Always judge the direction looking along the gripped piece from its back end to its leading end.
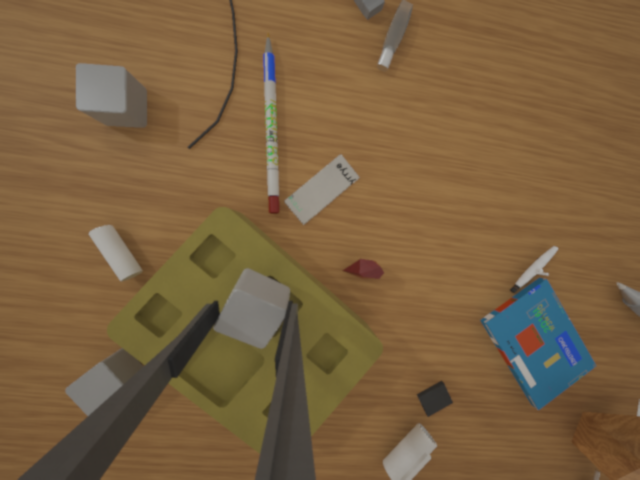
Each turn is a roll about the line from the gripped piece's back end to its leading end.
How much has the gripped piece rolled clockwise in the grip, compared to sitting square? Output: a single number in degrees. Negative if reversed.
31
